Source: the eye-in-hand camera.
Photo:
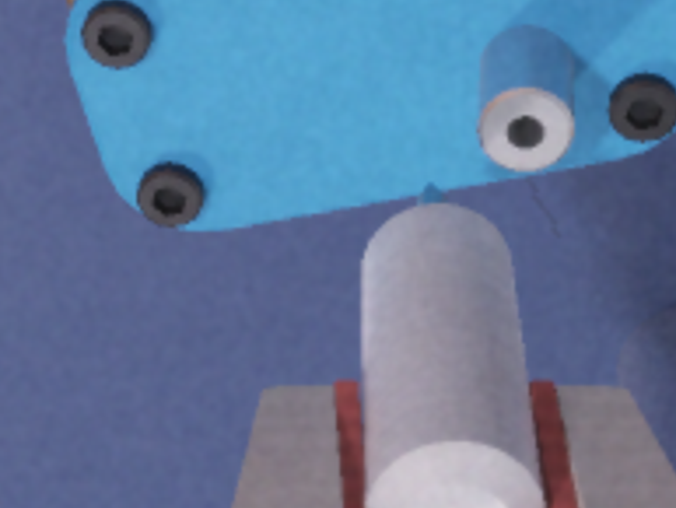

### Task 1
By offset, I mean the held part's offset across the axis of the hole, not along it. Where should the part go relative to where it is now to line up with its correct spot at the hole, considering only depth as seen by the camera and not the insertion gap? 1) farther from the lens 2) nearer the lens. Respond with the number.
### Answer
2
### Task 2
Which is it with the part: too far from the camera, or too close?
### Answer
Too far from the camera, 5.0 mm.
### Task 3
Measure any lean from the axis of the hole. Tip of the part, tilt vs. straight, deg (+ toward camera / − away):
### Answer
-7.3°
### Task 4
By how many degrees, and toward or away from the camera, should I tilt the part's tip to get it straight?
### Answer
7.3 degrees, toward the camera.
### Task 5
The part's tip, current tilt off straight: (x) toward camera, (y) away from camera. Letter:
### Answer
y
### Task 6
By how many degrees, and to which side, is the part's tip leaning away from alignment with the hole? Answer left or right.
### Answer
3.5 degrees, left
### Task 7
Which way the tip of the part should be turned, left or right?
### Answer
It should be turned to the right.
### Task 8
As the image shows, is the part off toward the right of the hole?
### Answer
No
